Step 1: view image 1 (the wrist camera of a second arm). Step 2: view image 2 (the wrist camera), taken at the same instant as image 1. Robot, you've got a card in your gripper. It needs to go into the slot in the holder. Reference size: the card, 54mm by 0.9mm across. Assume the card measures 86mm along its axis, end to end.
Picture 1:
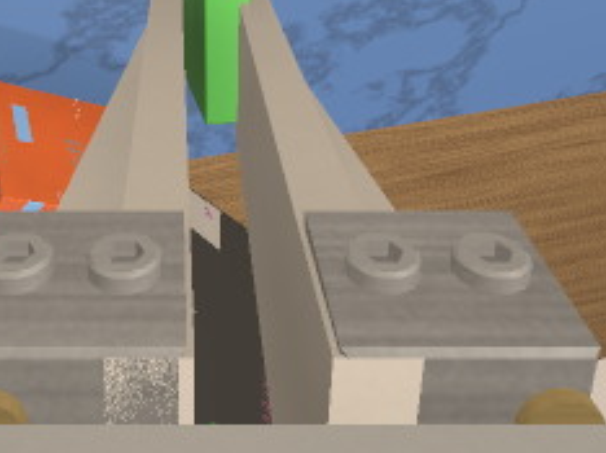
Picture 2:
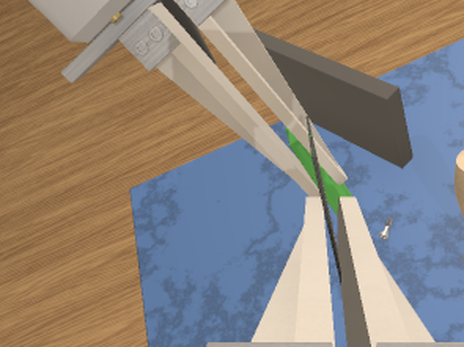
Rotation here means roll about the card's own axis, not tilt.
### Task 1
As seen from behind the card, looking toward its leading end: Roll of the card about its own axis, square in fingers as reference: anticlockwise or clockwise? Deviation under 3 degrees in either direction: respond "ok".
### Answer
anticlockwise

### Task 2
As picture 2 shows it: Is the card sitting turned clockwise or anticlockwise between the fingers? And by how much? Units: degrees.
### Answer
13 degrees anticlockwise
